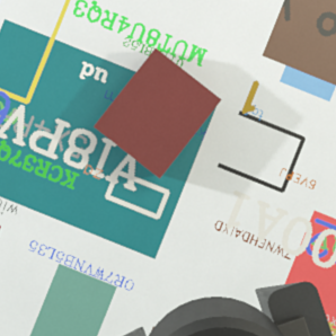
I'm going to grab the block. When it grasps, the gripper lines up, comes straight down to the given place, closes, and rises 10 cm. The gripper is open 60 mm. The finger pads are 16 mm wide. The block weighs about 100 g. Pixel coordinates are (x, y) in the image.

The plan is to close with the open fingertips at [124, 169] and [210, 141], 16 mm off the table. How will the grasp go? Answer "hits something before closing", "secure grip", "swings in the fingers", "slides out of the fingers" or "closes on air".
slides out of the fingers
